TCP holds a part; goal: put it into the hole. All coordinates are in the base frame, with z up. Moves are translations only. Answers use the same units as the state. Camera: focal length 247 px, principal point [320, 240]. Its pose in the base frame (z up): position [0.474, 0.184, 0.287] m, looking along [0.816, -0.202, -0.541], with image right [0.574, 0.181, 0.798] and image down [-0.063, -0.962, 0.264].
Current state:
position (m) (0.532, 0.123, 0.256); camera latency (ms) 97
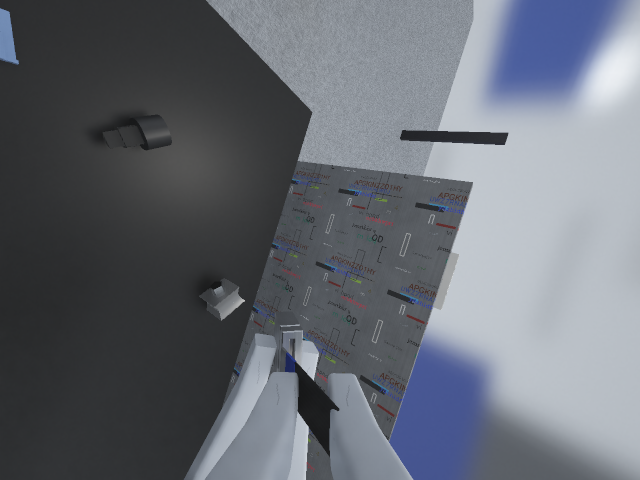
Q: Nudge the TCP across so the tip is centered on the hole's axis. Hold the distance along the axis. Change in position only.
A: (0.004, -0.001, 0.003)
